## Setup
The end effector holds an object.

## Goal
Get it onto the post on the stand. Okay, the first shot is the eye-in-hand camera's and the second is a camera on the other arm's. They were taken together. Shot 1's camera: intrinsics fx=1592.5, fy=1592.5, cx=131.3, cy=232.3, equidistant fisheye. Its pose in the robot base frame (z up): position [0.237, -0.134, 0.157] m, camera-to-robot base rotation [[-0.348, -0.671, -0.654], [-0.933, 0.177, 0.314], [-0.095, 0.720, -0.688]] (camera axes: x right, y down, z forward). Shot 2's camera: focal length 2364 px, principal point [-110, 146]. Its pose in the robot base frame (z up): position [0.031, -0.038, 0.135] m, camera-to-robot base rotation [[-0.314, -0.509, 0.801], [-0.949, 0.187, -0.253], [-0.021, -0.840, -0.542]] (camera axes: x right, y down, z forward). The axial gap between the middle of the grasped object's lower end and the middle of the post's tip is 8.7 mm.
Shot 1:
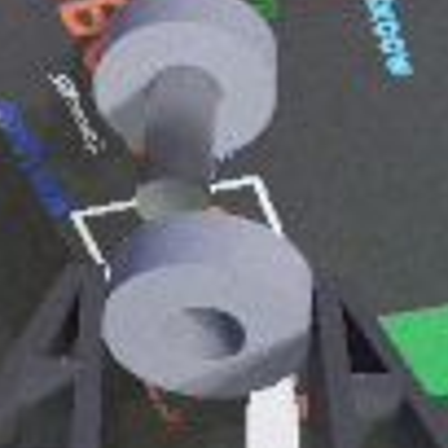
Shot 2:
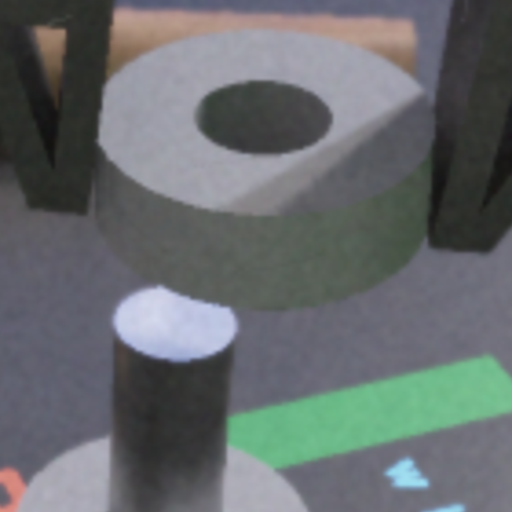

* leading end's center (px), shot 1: [212, 280]
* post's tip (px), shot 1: [172, 204]
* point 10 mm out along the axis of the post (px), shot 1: [163, 280]
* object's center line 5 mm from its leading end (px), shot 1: [206, 320]
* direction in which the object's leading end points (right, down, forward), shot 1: [0.14, -0.73, 0.67]
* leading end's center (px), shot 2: [260, 212]
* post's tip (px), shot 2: [175, 322]
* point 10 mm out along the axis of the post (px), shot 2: [182, 185]
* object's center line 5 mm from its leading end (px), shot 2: [262, 141]
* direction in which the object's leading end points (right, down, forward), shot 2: [0.06, 0.83, 0.55]
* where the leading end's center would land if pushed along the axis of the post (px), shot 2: [250, 332]
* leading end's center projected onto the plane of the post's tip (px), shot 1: [217, 214]
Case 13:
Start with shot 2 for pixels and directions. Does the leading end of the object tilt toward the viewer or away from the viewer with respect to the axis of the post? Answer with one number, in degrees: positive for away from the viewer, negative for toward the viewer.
1.3
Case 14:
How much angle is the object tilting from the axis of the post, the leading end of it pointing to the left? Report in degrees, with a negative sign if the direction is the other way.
-2.2
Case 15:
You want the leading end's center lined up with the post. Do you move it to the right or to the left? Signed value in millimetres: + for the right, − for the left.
-4.6
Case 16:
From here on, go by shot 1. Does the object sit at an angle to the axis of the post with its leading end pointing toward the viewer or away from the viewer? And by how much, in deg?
toward, 1.1 deg
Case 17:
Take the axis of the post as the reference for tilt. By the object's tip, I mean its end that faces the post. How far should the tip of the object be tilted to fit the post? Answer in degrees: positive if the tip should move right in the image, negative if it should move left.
-2.3°
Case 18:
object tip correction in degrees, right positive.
-2.3
